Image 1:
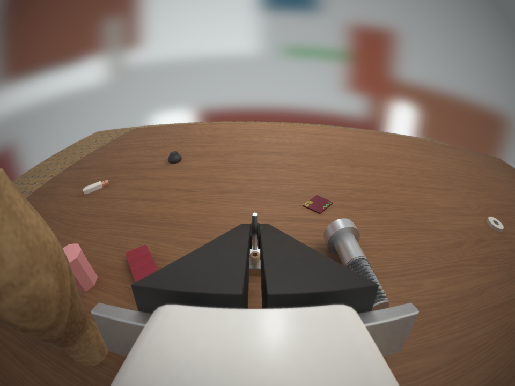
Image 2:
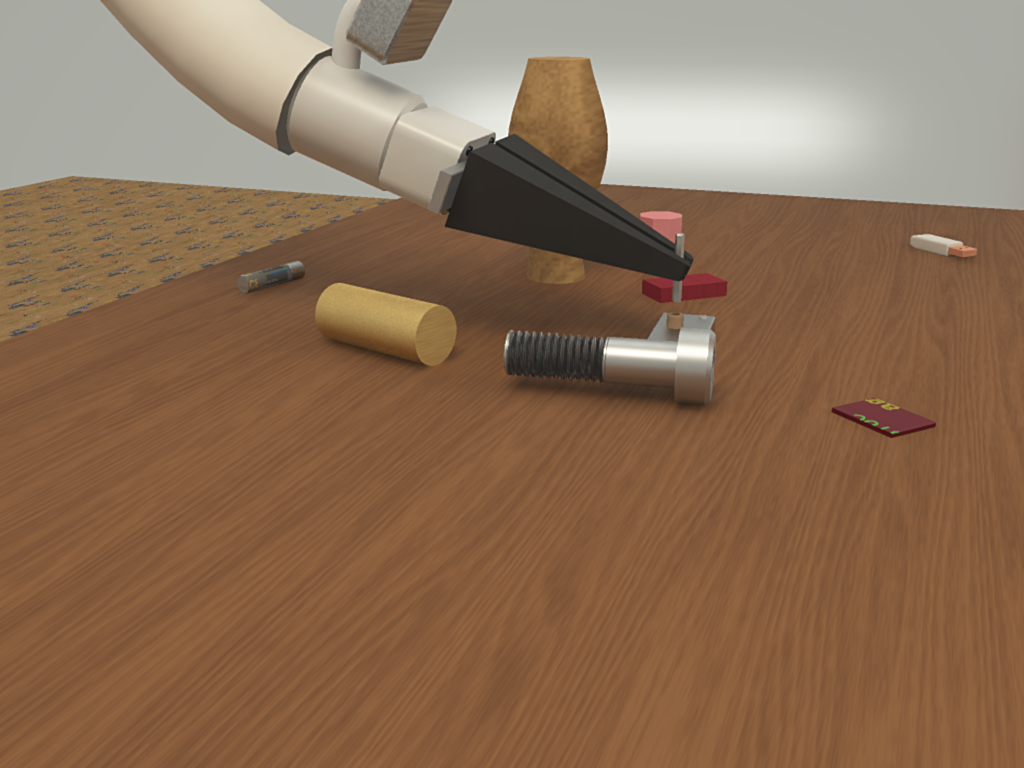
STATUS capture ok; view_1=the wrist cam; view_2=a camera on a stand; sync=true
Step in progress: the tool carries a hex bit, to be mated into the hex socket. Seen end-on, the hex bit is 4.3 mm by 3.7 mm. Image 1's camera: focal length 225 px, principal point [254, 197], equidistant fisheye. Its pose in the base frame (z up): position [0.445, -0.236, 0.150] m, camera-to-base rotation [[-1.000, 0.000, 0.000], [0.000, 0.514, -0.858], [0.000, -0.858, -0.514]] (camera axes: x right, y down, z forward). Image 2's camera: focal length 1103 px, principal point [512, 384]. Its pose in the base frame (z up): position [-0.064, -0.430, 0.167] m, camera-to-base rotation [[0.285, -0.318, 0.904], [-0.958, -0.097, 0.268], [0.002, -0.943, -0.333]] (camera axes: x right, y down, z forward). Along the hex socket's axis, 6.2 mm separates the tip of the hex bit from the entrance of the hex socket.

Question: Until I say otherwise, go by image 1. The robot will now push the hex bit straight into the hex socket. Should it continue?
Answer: Yes. It's lined up and straight, so guide it straight in.
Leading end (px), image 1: [254, 248]
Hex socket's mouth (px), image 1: [254, 254]
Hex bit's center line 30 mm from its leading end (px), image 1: [254, 217]
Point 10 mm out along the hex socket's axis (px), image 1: [254, 245]
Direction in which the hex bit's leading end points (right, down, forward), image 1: [0.00, 0.86, 0.51]
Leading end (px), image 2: [676, 301]
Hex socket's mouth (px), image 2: [675, 314]
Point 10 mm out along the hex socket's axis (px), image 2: [676, 293]
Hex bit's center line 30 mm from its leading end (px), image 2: [679, 239]
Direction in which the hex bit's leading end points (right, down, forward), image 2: [0.00, 0.94, 0.33]
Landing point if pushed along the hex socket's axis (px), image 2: [675, 314]
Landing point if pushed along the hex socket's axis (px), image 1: [254, 254]
